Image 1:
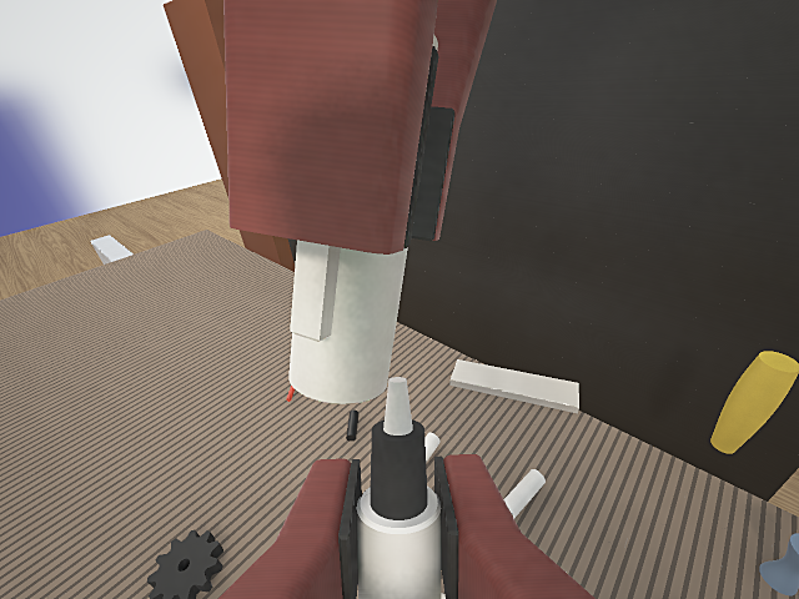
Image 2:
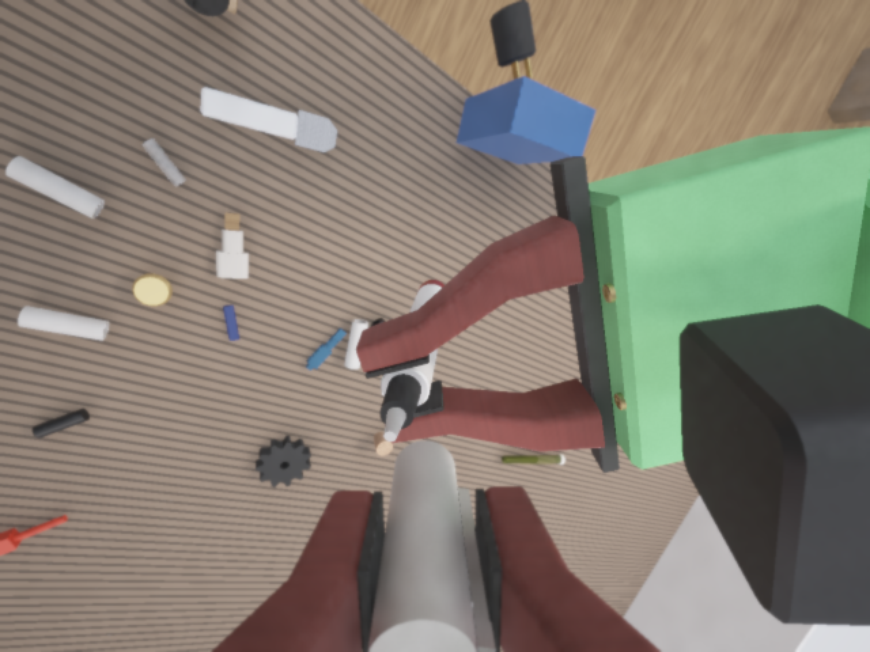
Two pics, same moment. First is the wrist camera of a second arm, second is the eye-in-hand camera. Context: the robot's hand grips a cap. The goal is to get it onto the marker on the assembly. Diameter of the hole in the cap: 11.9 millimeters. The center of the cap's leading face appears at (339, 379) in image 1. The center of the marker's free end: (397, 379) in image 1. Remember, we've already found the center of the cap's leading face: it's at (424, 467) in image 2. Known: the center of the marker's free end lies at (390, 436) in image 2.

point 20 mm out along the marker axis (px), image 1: (396, 264)
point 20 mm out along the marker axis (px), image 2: (370, 500)
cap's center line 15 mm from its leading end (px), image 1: (349, 285)

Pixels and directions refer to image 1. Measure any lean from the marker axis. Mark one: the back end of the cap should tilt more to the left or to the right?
left

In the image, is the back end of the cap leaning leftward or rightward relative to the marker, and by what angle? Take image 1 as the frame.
Rightward, 8°
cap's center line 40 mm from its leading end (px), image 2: (423, 618)
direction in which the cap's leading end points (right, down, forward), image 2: [-0.02, -0.22, 0.98]
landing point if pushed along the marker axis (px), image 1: (339, 393)
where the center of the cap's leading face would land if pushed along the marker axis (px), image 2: (425, 461)

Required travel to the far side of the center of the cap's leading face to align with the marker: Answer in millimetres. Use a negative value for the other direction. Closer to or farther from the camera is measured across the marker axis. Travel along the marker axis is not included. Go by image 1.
+6.0

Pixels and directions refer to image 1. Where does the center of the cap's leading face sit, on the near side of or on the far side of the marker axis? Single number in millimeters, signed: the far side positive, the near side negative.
-6.0

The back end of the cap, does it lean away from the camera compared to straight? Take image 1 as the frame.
No
